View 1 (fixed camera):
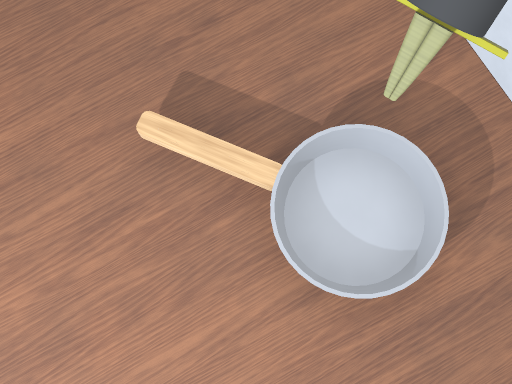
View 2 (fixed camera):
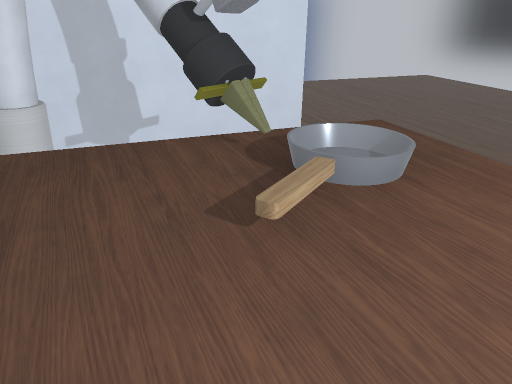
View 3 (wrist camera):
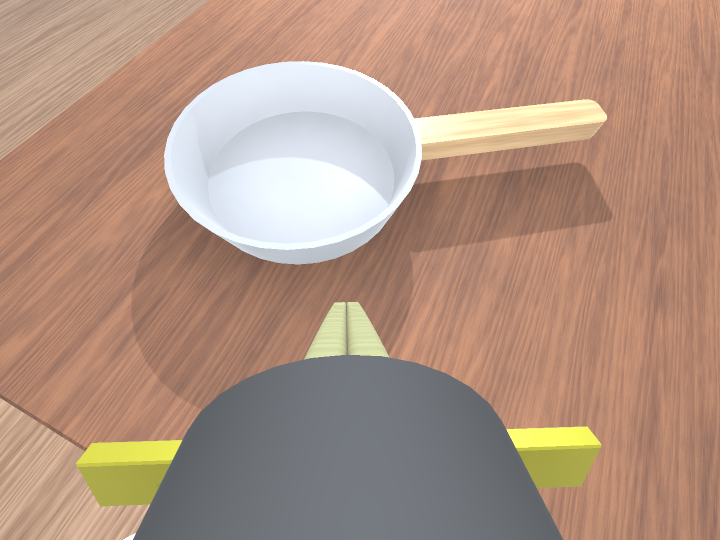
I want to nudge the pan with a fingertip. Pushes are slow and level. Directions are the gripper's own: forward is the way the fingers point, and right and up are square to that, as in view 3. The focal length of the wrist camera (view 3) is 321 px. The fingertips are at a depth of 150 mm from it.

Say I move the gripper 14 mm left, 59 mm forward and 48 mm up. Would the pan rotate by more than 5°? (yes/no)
no

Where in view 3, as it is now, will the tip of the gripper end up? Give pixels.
[320, 178]

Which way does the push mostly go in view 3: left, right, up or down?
up

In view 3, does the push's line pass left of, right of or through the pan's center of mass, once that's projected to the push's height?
Through it

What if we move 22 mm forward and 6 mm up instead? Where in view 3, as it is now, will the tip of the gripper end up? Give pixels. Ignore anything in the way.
[346, 273]

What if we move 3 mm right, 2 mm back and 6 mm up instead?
[351, 296]

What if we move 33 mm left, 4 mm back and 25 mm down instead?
[278, 354]

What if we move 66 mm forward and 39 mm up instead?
[345, 191]

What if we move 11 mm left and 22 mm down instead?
[325, 343]

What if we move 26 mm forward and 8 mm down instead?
[346, 292]

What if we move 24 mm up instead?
[345, 258]
